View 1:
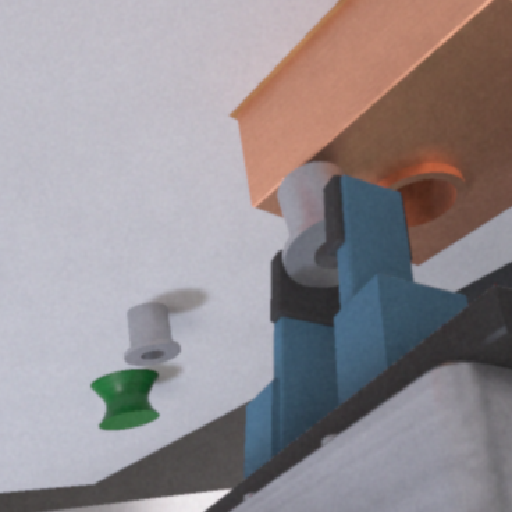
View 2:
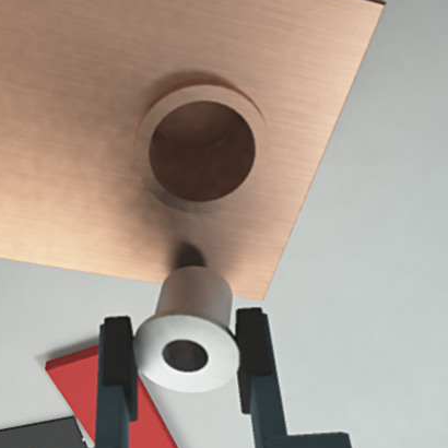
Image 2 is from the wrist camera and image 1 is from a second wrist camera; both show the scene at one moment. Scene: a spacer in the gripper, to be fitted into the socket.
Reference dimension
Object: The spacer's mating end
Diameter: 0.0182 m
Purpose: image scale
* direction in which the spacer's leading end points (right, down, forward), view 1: [-0.27, -0.72, 0.63]
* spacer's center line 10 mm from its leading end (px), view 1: (323, 217)
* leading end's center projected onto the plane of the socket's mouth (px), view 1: (310, 180)
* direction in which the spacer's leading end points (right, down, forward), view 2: [0.13, -0.70, 0.71]
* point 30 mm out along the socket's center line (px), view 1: (449, 296)
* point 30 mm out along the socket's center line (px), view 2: (212, 231)
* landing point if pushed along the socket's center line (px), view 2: (196, 287)
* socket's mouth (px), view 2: (202, 154)
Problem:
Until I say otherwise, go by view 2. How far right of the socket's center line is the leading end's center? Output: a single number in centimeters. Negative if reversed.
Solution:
-0.5
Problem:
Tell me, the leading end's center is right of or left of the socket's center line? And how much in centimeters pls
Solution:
left, 0.5 cm
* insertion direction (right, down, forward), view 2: [-0.04, -0.69, 0.72]
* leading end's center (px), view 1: (313, 189)
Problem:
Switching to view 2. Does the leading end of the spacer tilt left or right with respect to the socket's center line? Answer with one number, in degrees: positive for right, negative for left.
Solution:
10
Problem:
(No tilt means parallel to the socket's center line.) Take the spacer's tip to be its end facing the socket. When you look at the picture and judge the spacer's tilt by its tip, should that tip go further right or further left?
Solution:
The tip should go further left.
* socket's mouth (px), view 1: (417, 204)
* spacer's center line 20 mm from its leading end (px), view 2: (186, 351)
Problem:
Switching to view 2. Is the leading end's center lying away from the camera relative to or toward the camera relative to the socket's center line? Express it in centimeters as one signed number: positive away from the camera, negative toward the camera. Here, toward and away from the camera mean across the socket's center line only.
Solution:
3.6
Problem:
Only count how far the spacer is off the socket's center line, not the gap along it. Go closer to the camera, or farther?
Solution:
Closer.
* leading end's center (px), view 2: (196, 295)
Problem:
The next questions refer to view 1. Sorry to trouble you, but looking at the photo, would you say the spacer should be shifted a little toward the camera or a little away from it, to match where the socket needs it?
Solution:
away
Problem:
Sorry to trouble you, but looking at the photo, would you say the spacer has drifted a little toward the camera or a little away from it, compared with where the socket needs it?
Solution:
toward
